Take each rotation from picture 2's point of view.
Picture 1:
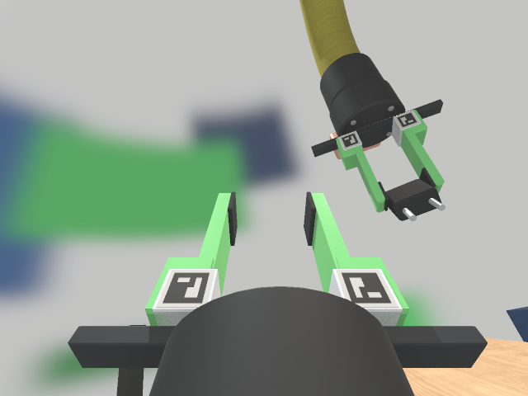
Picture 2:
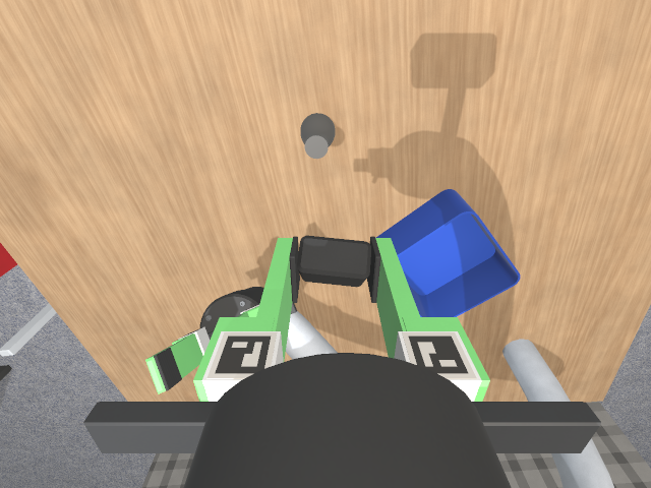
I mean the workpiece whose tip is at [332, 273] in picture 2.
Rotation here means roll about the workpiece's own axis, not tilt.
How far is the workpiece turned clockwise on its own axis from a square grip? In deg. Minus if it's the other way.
6.0
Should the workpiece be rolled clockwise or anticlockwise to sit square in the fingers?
anticlockwise
